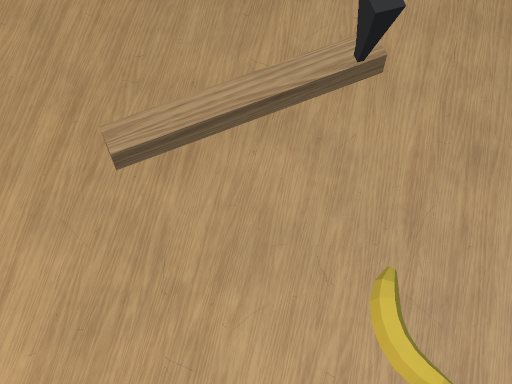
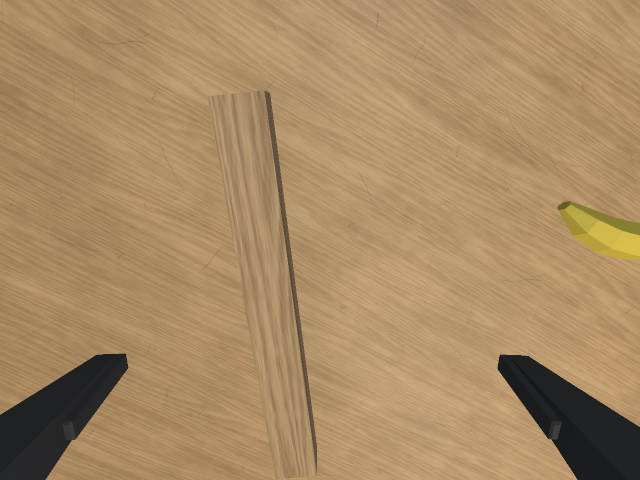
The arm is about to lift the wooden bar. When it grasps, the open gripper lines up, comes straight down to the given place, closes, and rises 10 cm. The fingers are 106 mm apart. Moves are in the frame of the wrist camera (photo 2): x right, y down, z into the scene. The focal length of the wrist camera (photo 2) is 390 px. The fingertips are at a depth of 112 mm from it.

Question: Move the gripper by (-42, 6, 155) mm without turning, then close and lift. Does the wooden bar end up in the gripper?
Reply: Yes.
